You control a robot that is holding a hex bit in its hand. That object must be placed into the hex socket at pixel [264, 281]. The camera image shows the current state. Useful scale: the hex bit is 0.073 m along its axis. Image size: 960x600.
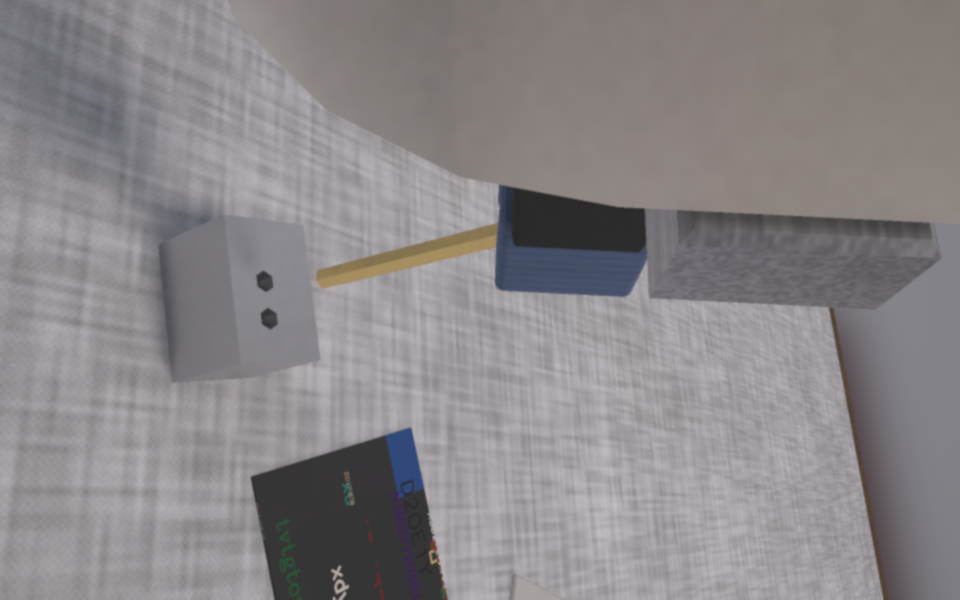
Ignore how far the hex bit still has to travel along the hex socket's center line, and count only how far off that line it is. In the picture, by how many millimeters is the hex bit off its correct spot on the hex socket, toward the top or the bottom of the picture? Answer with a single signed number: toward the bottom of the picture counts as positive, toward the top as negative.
+3.3 mm

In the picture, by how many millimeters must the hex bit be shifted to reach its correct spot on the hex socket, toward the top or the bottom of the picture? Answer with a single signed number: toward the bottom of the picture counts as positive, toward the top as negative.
-3.3 mm

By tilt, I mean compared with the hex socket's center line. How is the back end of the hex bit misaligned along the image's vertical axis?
Tilted down

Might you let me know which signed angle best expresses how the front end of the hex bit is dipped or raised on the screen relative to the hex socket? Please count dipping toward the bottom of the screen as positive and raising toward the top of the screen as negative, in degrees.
-3.4°

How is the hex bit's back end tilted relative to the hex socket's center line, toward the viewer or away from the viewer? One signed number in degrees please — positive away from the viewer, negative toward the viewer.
-1.3

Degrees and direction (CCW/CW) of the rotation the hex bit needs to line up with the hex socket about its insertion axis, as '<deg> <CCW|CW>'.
18.4 CCW

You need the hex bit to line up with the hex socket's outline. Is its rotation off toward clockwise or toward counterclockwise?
It's off toward clockwise.

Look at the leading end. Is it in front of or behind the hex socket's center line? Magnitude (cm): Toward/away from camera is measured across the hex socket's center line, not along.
0.26 cm in front

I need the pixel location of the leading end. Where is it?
(322, 278)

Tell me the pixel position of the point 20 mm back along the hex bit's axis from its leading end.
(401, 259)

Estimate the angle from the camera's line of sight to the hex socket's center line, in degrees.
40.5

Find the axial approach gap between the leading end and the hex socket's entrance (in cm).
1.85

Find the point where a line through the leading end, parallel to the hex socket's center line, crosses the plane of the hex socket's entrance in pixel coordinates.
(261, 300)
